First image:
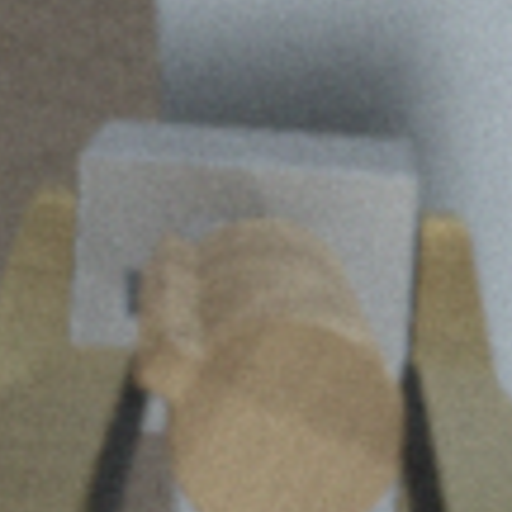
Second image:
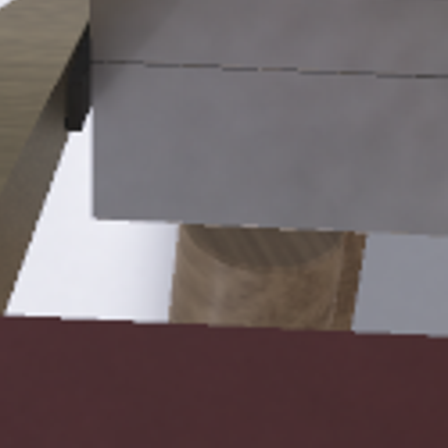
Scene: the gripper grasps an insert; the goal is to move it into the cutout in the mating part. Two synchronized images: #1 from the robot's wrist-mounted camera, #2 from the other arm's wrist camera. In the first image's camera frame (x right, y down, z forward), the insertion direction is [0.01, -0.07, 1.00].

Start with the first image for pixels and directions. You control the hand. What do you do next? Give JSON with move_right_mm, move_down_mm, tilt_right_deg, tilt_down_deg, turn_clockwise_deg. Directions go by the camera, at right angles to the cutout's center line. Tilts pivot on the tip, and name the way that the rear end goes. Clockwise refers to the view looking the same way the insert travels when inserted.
{"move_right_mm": -2.3, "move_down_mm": 2.2, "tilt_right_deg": -5, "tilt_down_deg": 0, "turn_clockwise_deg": -26}
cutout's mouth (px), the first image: (241, 303)
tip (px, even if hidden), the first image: (260, 308)
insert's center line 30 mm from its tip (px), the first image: (281, 406)
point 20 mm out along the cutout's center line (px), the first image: (232, 358)
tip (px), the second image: (264, 210)
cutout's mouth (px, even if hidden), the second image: (288, 135)
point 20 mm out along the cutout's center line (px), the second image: (281, 300)
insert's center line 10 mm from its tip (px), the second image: (254, 289)
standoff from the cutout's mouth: 10.8 mm
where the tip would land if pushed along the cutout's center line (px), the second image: (268, 121)
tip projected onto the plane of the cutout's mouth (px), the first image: (263, 282)
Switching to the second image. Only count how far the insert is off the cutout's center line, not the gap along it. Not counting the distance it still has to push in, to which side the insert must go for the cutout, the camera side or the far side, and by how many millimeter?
To the camera side, 2.3 mm.
